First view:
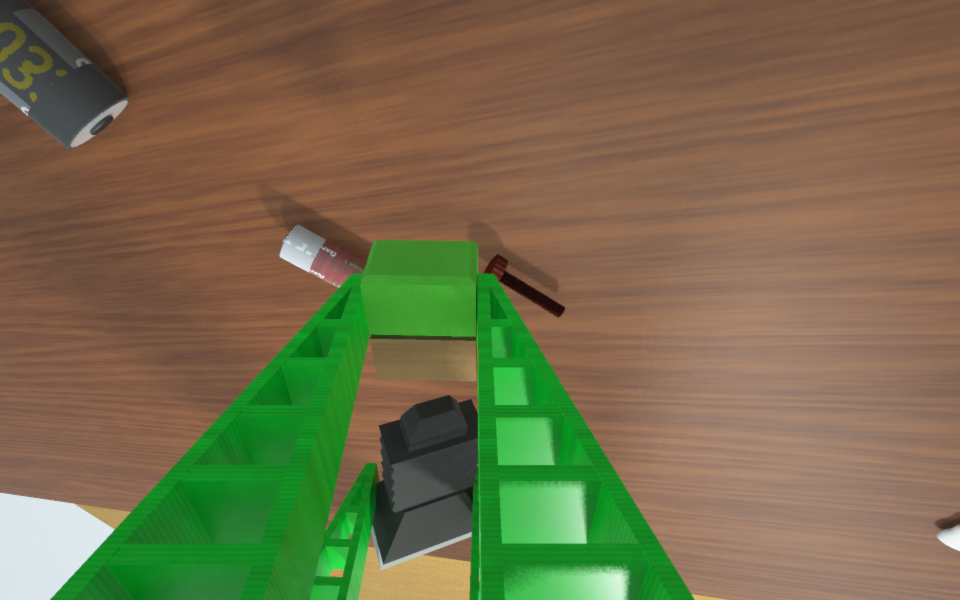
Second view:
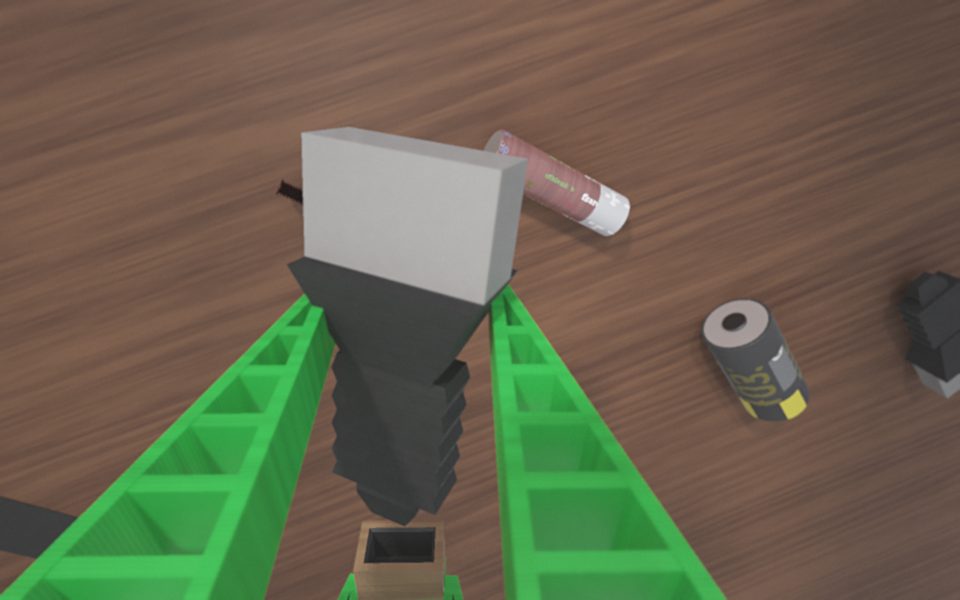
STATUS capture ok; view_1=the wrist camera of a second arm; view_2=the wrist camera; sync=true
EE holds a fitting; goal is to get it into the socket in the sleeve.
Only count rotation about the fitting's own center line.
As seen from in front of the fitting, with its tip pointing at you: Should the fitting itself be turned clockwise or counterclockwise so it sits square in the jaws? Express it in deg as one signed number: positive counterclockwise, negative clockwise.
-23
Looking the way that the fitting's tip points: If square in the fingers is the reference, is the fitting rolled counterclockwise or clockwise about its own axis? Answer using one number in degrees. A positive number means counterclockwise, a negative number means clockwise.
-23
